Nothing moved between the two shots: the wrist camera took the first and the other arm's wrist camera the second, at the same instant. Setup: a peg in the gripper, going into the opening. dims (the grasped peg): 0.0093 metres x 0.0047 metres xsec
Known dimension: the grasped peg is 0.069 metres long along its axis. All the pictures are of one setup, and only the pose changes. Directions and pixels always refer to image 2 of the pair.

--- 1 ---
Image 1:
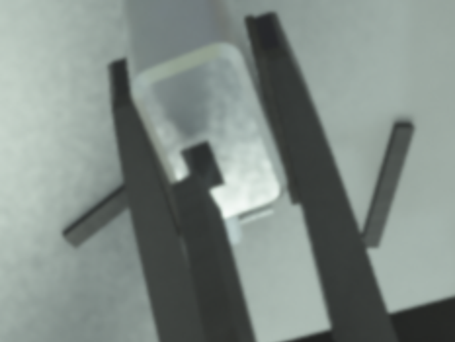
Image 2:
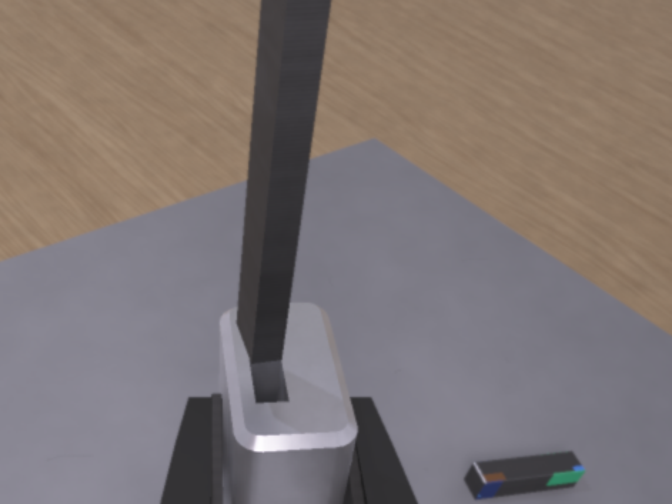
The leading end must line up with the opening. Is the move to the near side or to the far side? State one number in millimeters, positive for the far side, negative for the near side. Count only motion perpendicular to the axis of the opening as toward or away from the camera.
-0.2

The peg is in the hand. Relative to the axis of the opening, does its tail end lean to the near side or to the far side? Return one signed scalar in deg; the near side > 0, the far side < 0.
0
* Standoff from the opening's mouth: 7.7 mm

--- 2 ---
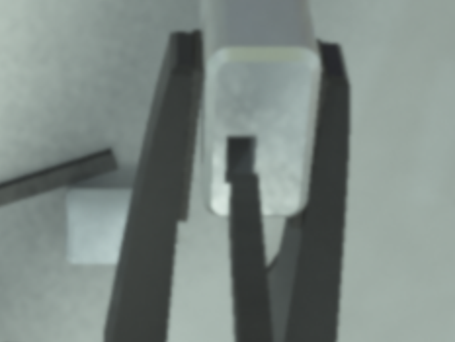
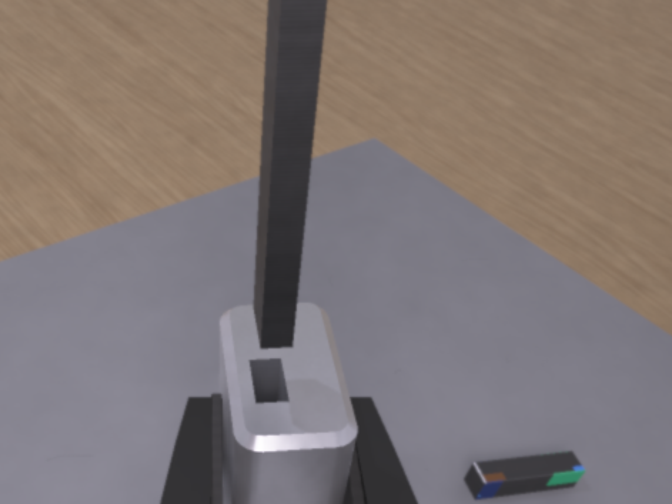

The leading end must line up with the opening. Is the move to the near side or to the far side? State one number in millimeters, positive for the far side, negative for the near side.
0.0

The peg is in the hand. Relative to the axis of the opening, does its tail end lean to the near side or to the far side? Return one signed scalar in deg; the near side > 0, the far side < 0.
0
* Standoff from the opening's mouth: 10.9 mm
